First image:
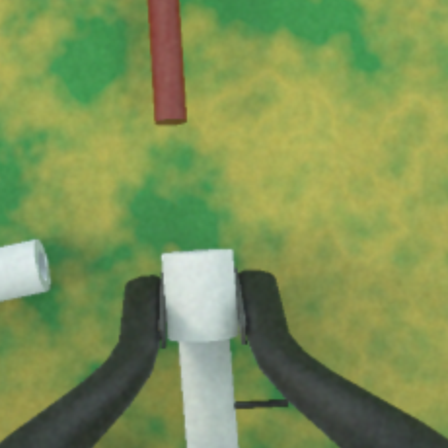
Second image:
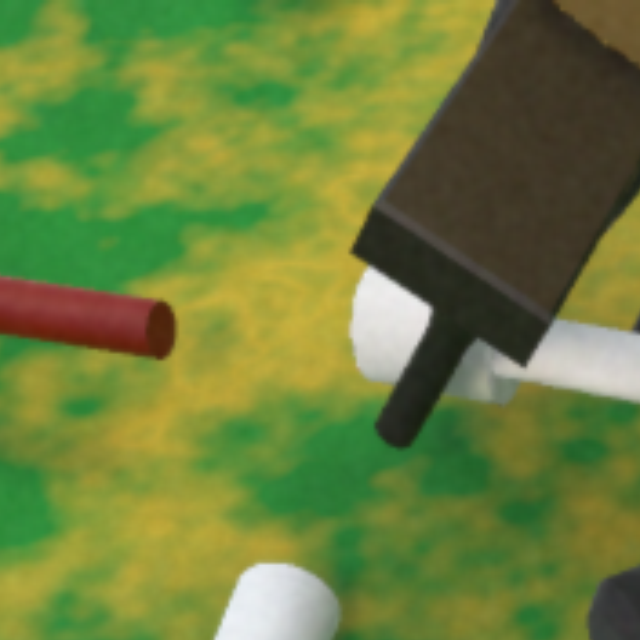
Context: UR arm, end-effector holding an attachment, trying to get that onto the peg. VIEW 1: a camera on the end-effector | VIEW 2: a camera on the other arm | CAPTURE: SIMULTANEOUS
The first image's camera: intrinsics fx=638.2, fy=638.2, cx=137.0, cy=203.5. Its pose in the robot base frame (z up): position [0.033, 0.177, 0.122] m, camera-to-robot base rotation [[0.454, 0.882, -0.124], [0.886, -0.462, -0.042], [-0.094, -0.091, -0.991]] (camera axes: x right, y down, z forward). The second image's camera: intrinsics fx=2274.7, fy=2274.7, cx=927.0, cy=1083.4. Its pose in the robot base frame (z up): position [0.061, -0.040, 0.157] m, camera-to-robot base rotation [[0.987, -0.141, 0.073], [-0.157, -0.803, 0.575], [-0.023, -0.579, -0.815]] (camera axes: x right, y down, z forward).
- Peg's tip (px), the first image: (170, 122)
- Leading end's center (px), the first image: (196, 251)
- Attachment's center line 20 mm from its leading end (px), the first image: (205, 362)
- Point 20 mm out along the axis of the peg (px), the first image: (177, 226)
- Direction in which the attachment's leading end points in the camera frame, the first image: [-0.08, -1.00, 0.05]
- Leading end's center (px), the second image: (375, 319)
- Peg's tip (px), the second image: (161, 330)
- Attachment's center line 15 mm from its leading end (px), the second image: (506, 343)
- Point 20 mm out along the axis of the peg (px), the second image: (327, 356)
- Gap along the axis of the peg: 24.9 mm
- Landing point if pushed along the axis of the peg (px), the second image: (166, 287)
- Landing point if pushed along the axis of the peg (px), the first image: (188, 117)

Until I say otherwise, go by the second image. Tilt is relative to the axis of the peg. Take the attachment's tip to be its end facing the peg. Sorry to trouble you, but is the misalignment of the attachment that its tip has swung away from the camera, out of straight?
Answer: No

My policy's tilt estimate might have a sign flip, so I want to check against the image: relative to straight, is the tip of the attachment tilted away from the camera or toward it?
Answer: The tip is tilted toward the camera.

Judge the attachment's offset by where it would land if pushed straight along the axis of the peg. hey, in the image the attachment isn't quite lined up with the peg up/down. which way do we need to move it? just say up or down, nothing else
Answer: down

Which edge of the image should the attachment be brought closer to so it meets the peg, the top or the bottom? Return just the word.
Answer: bottom
